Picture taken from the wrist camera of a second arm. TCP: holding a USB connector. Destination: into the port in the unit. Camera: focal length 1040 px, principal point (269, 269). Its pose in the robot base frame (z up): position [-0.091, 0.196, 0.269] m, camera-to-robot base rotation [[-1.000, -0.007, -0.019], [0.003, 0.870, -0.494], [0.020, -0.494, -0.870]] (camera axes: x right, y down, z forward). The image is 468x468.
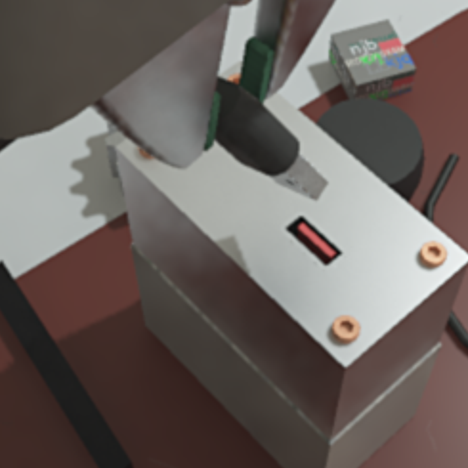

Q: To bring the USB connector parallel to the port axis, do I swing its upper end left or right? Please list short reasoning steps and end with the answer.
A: Bottom at (302, 182)
20 mm back along its center line: (244, 128)
If it were straight, that would be at (308, 118)
The difference has a component of 62.9 px left
At about 5.65 px/mm, that's 62.9 / 5.65 = 11.1 mm
Its upper end leans asin(11.1 / 20) = 34° that way, so its bottom points right
=> Right
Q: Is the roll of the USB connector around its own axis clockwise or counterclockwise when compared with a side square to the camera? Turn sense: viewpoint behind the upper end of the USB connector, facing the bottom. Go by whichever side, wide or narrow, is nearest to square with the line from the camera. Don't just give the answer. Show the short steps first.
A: Across its bottom, its midline runs from (296, 192) to (309, 173)
Square to the camera, that would run from (294, 191) to (310, 174)
So it's rolled about 14° counterclockwise
=> Counterclockwise
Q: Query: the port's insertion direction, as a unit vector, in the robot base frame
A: [0.00, 0.00, -1.00]
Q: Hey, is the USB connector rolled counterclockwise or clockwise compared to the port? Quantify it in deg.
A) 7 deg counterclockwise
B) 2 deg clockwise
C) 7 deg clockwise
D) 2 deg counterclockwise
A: A
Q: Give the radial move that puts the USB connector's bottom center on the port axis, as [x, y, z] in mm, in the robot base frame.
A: [-3.0, 3.0, 0.0]
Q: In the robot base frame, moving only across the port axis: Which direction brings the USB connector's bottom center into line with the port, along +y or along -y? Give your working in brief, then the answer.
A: Move right ≈ 3.3 mm, along [-0.99, 0.10, 0.00]
Move to the far side ≈ -2.6 mm, along [-0.10, -0.99, 0.00]
y: 3.3 × 0.1 + -2.6 × -0.99 = 2.9 mm
=> +y
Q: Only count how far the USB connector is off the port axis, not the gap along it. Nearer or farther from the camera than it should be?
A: farther
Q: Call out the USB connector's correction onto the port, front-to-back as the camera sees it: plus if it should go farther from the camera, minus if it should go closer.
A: -2.6 mm
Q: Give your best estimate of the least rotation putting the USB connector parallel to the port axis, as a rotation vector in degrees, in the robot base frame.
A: [-1, -34, 0]
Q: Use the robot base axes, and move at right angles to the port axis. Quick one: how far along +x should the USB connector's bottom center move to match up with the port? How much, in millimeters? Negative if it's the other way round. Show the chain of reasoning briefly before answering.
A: Move right ≈ 3.3 mm, along [-0.99, 0.10, 0.00]
Move to the far side ≈ -2.6 mm, along [-0.10, -0.99, 0.00]
x: 3.3 × -0.99 + -2.6 × -0.1 = -3.0 mm
=> -3.0
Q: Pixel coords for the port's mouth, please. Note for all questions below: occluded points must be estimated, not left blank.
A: (313, 240)
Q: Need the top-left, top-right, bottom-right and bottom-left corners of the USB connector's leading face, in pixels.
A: (288, 164), (330, 182), (317, 202), (276, 183)
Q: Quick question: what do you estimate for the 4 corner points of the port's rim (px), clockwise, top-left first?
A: (284, 228), (301, 214), (343, 252), (326, 267)
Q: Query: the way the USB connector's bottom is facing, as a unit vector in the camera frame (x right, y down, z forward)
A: [0.54, 0.42, 0.73]
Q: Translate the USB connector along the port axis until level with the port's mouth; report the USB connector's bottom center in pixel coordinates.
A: (298, 228)
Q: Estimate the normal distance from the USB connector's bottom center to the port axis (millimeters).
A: 4.2
